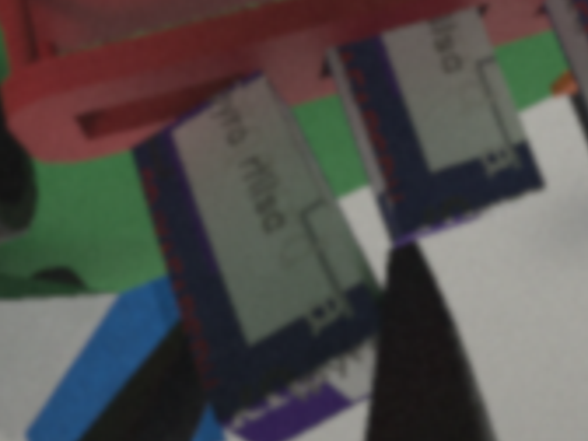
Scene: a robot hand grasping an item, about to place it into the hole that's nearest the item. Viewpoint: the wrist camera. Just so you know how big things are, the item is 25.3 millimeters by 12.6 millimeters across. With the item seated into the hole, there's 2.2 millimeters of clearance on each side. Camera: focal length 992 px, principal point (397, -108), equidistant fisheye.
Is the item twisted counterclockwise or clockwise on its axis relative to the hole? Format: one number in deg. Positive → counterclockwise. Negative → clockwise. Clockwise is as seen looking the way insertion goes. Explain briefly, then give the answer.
Across its tip, its midline runs from (151, 165) to (274, 91)
Matched to the hole, that would run from (142, 149) to (281, 108)
So it's rolled about 20° counterclockwise
So: 20

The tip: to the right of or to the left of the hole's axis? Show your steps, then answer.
Tip at (212, 129), hole at (165, 107)
Gap along the axis ≈ 5.6 mm
Pushed straight in, it lands at (203, 98)
Its miss has a component of 38.8 px right
Scale that way ≈ 5.93 px/mm
Offset = 38.8 / 5.93 = 6.5 mm
So: Right

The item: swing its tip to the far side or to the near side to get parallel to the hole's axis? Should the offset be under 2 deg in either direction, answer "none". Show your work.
If it were straight, the item would be seen about 76° from end-on
It's seen about 44° from end-on
Its tail end leans 76 - 44 = 32° to the near side, so its tip points to the far side
So: Near side

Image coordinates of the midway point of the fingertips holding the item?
(306, 305)

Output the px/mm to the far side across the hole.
1.7

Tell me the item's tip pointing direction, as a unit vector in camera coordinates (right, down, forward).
[-0.39, -0.46, 0.80]
